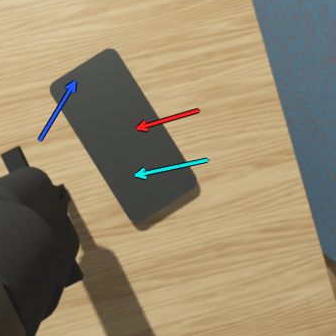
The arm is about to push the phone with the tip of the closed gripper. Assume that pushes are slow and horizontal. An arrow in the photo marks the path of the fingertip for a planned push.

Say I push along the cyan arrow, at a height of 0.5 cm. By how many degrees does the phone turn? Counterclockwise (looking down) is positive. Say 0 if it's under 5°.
-28

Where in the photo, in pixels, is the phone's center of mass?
(123, 134)

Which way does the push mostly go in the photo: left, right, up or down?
left

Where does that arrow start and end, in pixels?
From (206, 160) to (136, 175)
